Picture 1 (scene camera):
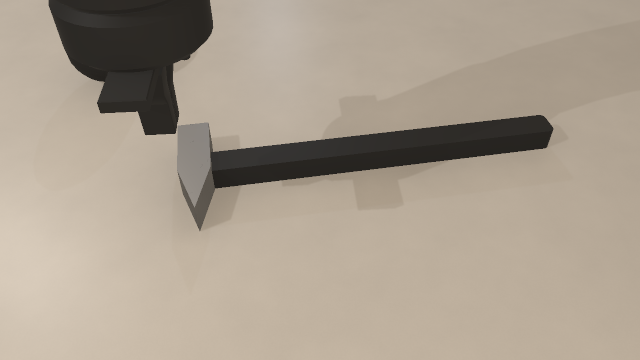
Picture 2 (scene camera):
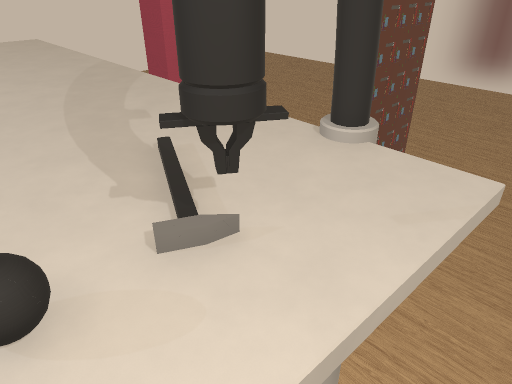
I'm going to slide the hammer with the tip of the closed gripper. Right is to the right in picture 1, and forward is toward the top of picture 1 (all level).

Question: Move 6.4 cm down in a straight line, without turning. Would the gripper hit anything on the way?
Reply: Yes.
